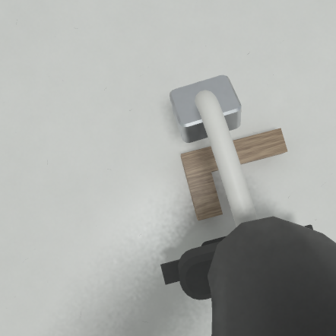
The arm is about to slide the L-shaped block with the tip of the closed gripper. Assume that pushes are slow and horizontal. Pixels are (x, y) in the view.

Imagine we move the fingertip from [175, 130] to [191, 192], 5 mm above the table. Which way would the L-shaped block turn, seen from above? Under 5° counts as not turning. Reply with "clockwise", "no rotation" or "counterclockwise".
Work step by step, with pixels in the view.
In the view, it goes mostly down.
The center of mass is at [224, 166].
The push's line passes left of the center of mass.
Pushing down, left of the center of mass, turns it counterclockwise.
Answer: counterclockwise
